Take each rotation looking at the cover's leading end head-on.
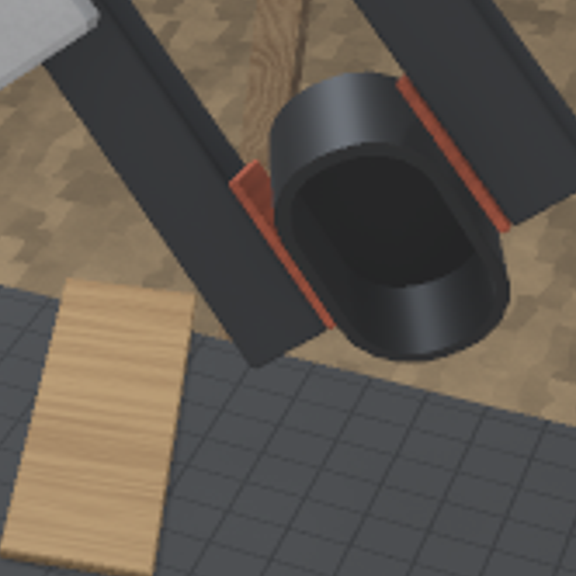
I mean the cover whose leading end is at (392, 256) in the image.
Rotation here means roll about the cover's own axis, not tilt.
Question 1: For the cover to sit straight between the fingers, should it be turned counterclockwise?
Yes
